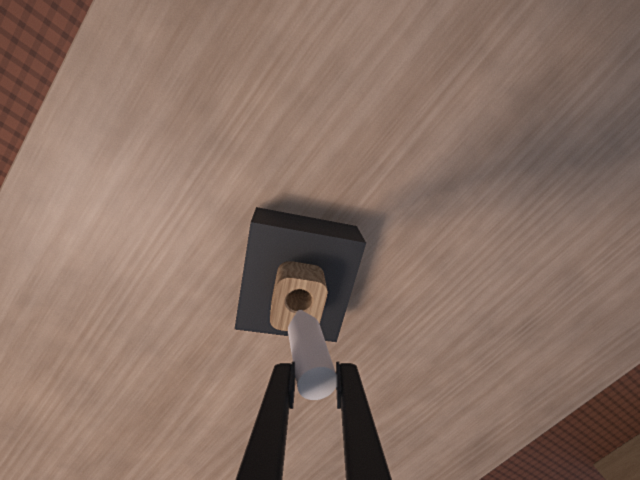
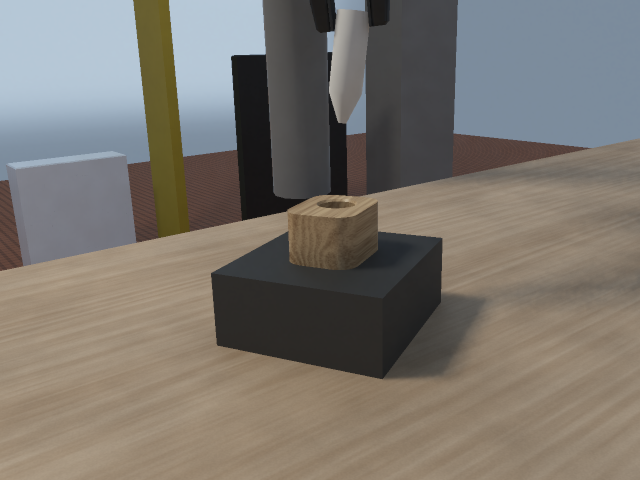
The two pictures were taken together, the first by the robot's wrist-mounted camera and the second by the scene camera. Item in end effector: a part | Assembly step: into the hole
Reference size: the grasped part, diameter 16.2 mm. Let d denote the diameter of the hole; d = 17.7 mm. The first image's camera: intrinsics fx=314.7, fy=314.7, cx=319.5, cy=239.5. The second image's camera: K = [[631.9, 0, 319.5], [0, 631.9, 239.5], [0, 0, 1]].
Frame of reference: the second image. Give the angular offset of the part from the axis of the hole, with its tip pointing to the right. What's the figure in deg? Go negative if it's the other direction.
-7
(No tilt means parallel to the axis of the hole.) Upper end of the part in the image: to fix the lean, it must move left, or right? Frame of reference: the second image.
left
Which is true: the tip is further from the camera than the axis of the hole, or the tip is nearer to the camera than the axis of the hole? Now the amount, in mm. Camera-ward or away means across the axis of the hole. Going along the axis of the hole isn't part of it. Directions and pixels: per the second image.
16 mm further
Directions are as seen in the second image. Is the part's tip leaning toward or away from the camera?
It's leaning toward the camera.
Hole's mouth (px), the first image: (299, 301)
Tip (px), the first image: (299, 313)
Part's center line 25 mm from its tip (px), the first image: (307, 341)
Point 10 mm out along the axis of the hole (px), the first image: (299, 309)
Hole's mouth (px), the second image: (337, 203)
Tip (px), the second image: (342, 122)
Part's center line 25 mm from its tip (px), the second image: (347, 70)
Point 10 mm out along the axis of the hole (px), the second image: (336, 183)
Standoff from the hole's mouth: 37 mm
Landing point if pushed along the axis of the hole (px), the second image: (343, 195)
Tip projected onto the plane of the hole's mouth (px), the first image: (298, 279)
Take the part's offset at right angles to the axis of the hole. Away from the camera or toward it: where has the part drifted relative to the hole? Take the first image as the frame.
Toward it
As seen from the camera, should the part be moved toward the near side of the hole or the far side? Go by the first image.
far
